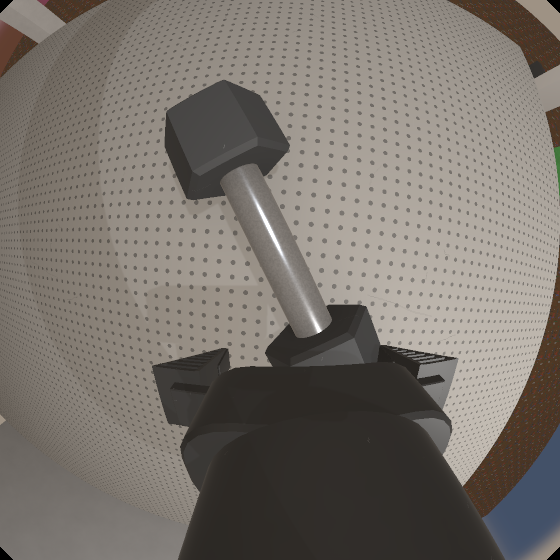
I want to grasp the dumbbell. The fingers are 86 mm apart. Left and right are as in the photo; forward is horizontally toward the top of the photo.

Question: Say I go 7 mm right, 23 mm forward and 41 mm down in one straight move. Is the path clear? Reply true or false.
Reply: false
